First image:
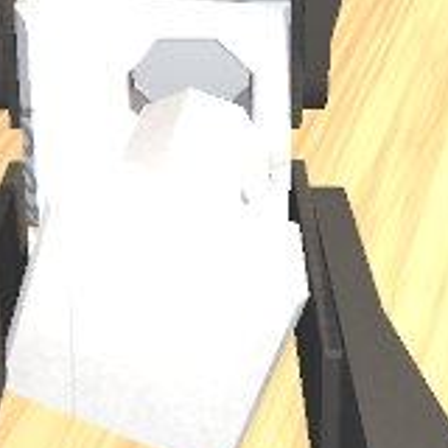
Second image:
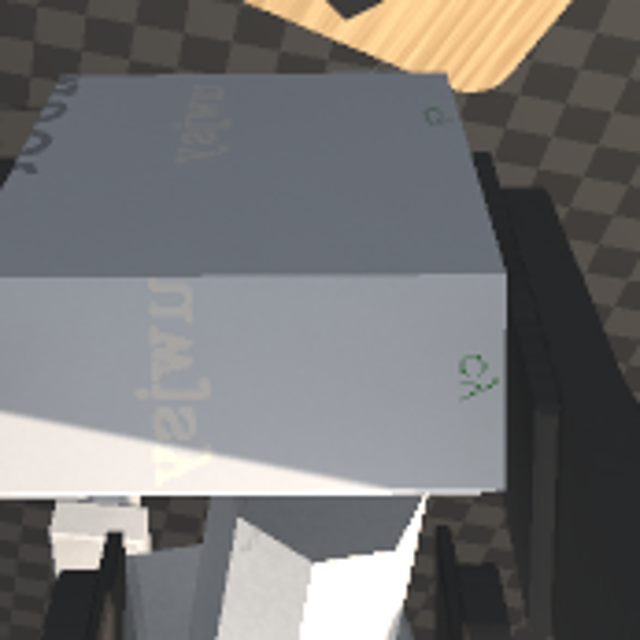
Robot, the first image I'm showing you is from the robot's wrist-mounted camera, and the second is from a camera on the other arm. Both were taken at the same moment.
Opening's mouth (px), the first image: [188, 101]
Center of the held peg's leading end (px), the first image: [197, 149]
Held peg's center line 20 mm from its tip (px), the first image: [170, 242]
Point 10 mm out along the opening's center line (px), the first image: [186, 132]
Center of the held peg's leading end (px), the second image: [322, 467]
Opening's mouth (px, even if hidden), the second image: [304, 387]
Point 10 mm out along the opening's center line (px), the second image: [306, 478]
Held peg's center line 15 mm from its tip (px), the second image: [300, 582]
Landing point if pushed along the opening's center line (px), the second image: [321, 370]
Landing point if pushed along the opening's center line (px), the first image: [198, 115]

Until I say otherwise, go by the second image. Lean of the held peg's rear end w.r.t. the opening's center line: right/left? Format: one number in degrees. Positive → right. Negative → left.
-10

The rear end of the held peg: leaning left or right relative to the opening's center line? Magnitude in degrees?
10 degrees left

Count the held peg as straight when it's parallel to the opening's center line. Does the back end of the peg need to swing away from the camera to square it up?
No

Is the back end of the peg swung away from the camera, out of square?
Yes

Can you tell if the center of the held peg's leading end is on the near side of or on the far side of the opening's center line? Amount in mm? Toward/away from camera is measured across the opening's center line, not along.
2.6 mm to the far side
